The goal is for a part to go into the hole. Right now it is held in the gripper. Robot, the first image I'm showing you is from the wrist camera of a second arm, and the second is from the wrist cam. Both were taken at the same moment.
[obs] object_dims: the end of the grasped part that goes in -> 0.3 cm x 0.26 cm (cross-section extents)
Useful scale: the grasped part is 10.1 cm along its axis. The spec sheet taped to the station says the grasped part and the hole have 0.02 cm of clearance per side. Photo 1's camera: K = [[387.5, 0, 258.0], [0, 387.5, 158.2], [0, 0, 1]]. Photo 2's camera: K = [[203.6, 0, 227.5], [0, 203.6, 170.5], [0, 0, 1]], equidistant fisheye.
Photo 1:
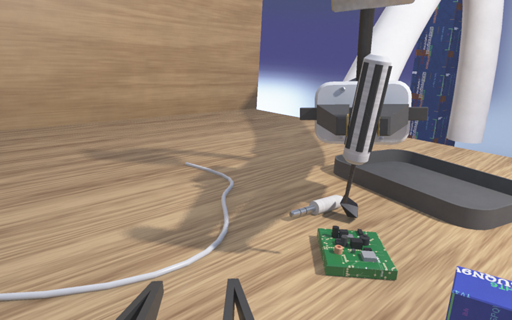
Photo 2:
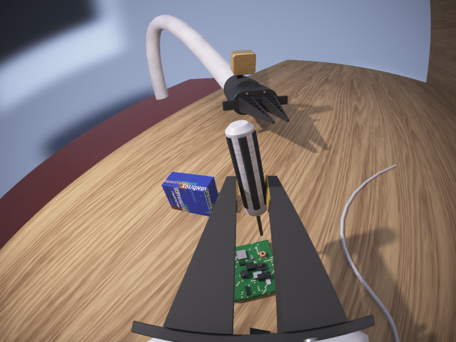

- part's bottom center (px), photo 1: (344, 202)
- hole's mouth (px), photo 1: (338, 246)
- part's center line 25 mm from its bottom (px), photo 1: (352, 169)
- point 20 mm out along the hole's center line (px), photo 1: (341, 221)
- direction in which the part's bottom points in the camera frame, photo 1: [-0.13, 0.93, 0.33]
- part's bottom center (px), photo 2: (261, 234)
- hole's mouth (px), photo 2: (262, 253)
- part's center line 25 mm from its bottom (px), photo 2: (258, 215)
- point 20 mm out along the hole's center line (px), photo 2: (262, 243)
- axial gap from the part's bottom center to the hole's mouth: 33.9 mm
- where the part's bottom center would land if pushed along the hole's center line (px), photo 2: (262, 253)
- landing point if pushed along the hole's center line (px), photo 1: (339, 246)
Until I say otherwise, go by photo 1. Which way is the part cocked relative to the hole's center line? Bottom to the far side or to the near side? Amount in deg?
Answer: far side, 3°
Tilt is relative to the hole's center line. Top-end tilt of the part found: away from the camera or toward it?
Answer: The top end is tilted 3° toward the camera.
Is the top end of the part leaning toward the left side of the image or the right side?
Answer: Right side
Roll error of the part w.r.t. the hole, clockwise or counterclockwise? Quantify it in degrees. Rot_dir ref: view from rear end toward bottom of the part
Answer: Can't tell exactly from this view: probably between 87° clockwise and 2° counterclockwise. I'd look again from closer, or from another side.
